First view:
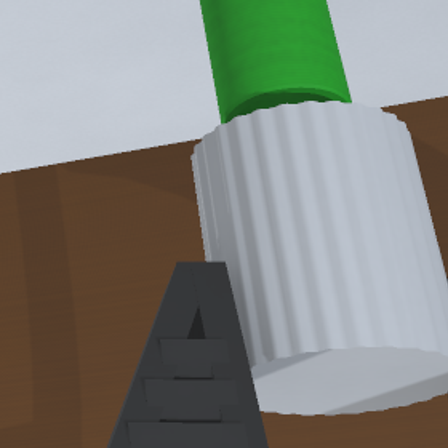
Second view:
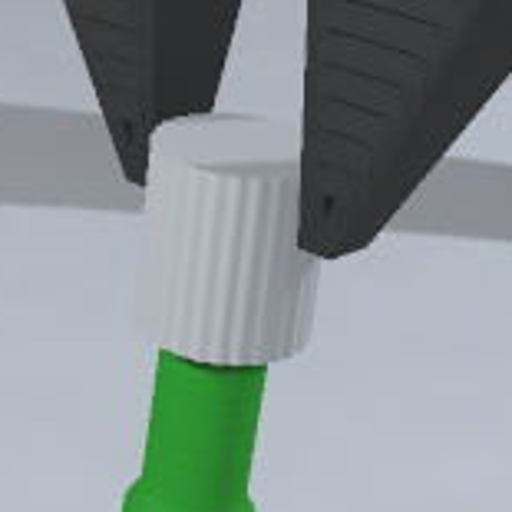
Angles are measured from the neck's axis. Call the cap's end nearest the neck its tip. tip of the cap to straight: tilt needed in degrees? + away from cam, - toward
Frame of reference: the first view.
+4°
